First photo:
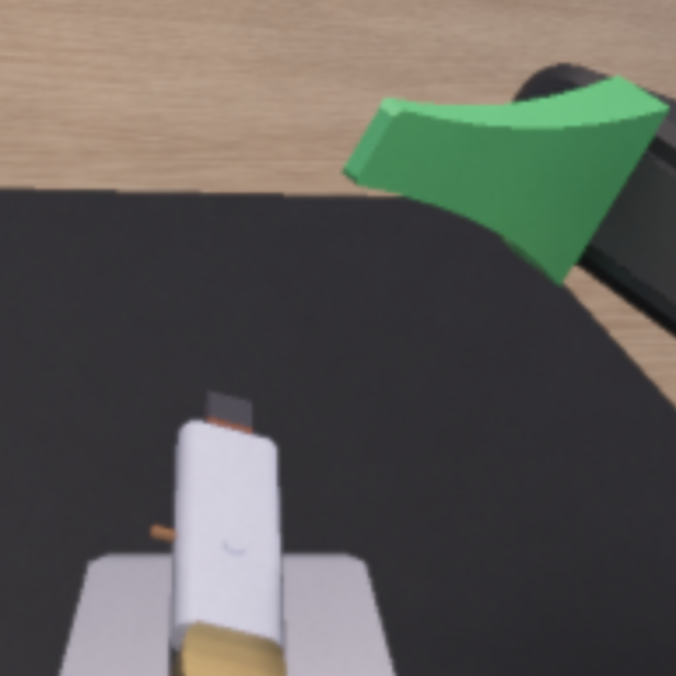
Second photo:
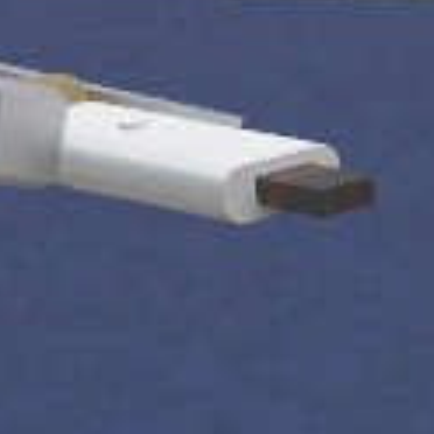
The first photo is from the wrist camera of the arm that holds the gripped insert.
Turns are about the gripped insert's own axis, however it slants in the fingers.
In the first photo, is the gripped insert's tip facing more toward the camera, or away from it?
Away

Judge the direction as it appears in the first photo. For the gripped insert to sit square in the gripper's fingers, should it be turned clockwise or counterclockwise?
Counterclockwise

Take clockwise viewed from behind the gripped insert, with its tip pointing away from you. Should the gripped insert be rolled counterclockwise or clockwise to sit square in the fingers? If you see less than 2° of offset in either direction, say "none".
Counterclockwise

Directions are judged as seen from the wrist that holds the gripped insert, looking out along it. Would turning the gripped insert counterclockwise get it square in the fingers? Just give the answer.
Yes
